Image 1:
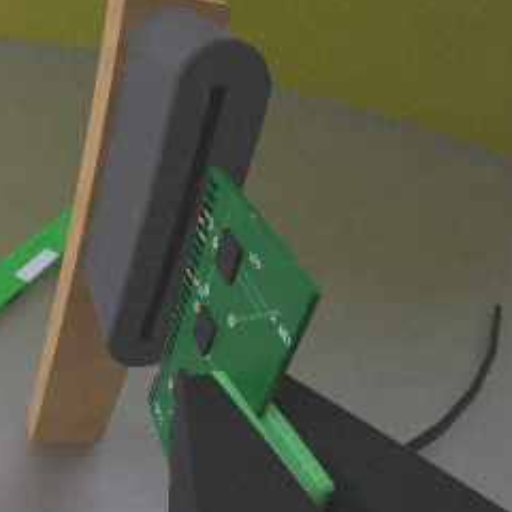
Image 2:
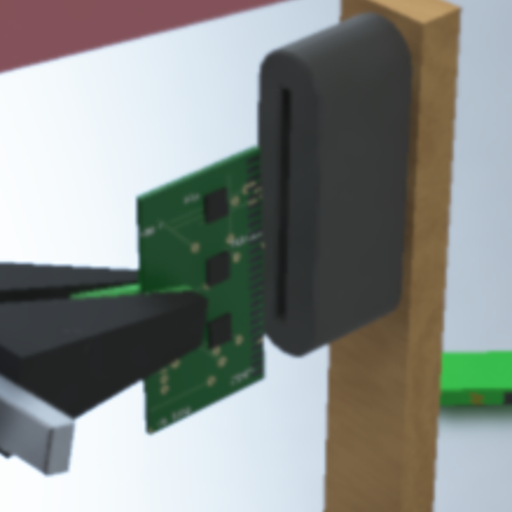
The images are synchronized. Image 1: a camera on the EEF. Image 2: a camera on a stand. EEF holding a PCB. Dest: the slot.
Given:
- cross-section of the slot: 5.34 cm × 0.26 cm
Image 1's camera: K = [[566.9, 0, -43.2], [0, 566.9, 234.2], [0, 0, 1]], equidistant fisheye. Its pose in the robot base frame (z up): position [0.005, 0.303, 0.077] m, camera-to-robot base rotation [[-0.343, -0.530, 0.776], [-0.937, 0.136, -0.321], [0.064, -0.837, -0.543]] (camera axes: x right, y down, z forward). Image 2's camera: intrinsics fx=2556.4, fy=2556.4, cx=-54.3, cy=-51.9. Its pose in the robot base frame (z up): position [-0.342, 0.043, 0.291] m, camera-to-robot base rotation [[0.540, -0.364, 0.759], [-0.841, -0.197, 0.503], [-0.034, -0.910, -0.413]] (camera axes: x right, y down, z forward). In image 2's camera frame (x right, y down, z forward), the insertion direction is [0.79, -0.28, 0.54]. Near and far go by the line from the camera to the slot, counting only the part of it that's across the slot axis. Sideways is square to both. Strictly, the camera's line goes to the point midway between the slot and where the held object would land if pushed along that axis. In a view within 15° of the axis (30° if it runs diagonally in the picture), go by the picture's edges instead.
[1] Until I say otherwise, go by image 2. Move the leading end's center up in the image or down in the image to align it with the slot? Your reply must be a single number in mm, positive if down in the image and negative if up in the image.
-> -8
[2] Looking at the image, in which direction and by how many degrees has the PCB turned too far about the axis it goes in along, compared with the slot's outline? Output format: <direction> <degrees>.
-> counterclockwise 4
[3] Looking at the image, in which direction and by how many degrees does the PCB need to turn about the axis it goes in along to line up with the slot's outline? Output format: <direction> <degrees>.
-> clockwise 4
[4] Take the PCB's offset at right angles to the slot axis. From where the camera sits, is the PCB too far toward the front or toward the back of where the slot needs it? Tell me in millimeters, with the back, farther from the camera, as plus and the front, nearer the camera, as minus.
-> +6 mm
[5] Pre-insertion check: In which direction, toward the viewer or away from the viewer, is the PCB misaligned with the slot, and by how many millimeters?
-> Away from the viewer, 6 mm
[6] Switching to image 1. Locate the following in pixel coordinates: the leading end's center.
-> (181, 300)
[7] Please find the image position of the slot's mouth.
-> (181, 232)
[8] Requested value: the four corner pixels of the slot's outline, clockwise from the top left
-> (213, 88), (227, 90), (149, 342), (138, 342)
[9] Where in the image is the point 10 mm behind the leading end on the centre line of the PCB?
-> (199, 337)
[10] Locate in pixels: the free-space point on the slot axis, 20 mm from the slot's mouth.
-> (222, 304)
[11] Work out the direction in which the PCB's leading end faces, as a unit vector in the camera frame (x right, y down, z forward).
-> [-0.01, -0.53, 0.85]
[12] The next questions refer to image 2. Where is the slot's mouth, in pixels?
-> (281, 207)
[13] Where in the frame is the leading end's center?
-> (260, 263)
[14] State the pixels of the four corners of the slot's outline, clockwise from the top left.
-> (279, 87), (289, 92), (283, 322), (274, 317)
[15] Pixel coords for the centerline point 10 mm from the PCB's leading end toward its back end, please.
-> (224, 280)
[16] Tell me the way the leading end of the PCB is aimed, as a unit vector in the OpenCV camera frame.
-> [0.79, -0.27, 0.55]
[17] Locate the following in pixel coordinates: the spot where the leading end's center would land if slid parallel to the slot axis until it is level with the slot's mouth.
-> (283, 252)
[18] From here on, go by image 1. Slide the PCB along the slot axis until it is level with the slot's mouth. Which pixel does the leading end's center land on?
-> (170, 278)
